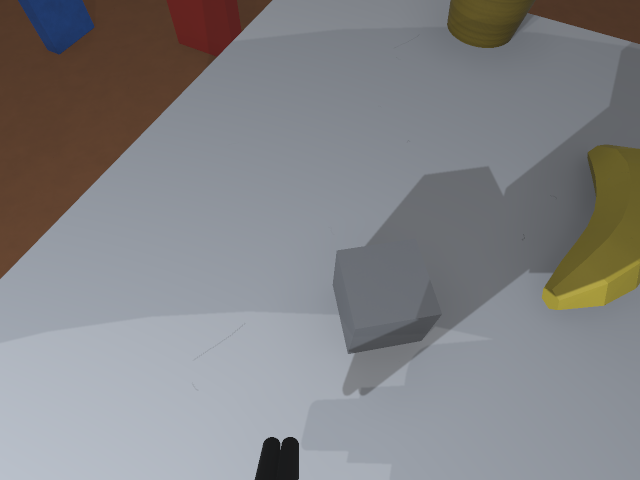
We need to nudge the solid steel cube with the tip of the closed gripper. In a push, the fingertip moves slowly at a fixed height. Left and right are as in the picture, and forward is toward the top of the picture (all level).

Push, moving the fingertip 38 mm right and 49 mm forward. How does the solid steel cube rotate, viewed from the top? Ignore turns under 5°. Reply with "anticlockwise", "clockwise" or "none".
none
